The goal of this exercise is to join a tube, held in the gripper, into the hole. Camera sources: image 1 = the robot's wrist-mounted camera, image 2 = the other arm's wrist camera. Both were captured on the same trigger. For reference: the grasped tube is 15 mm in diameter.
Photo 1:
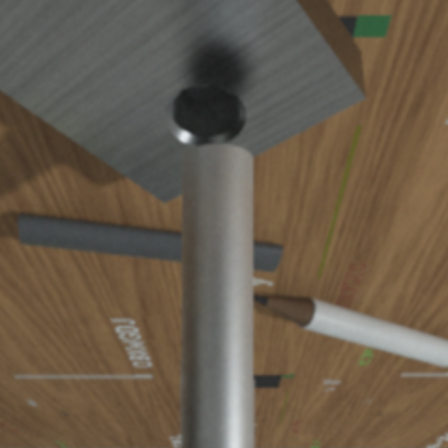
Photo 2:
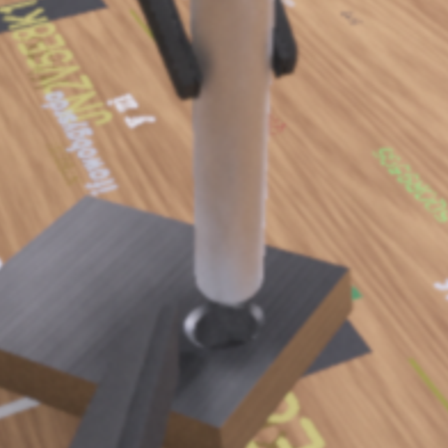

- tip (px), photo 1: (217, 159)
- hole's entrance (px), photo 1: (205, 117)
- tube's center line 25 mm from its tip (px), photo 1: (217, 275)
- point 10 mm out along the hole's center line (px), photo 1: (204, 154)
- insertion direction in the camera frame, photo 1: [0.01, -0.94, 0.35]
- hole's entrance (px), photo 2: (224, 323)
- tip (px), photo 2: (229, 276)
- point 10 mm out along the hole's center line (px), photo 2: (220, 288)
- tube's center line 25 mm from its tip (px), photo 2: (229, 204)
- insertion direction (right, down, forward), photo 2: [0.06, 0.87, 0.50]
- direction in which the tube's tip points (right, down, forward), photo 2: [-0.06, 0.70, 0.71]
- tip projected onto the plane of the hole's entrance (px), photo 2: (234, 317)
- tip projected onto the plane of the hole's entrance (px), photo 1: (217, 114)
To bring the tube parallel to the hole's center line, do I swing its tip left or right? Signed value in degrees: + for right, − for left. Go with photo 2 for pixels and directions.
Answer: +4
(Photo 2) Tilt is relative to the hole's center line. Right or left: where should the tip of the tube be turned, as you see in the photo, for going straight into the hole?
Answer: right
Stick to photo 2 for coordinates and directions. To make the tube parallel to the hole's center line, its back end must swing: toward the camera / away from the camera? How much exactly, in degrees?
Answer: 16 degrees away
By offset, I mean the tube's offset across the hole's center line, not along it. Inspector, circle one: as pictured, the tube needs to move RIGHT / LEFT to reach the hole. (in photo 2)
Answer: Left
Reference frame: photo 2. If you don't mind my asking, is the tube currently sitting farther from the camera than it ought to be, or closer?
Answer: farther
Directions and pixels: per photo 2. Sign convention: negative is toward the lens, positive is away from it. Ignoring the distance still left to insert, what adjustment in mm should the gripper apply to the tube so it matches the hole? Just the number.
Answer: -1.5
